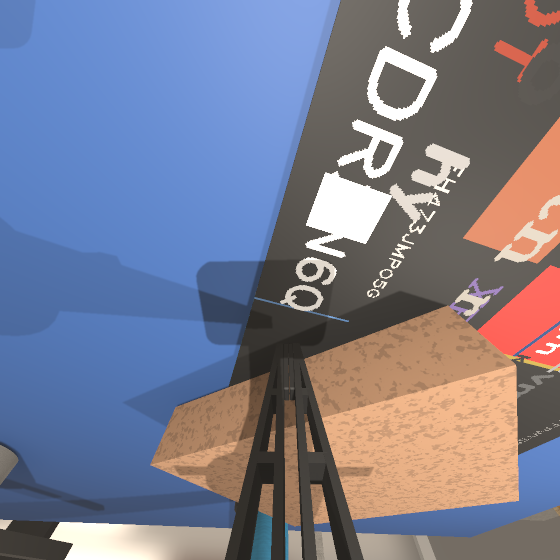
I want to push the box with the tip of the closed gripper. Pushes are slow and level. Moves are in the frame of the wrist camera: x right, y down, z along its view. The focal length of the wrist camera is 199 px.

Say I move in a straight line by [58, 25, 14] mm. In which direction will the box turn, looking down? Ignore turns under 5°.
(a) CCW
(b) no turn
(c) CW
c
